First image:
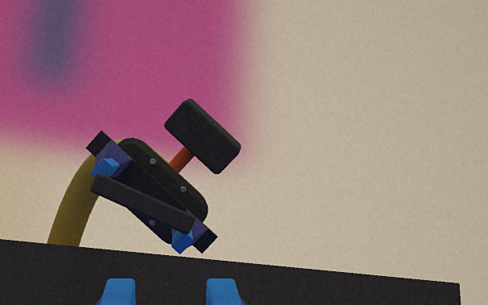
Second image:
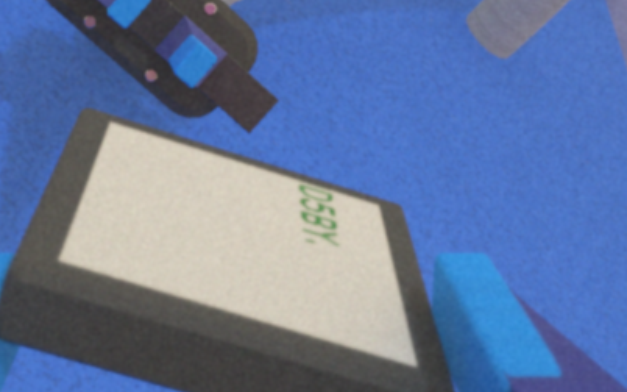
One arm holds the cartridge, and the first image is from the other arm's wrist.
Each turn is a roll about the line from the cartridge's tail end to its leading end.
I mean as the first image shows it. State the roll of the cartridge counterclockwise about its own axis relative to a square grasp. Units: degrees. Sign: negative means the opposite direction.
18.0
